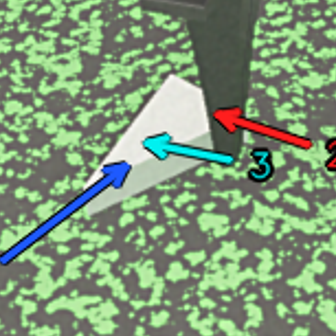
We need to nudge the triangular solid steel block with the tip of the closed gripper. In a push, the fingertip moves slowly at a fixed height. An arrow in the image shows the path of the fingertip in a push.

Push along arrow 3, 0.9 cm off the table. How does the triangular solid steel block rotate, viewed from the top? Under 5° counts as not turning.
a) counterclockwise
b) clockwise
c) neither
b
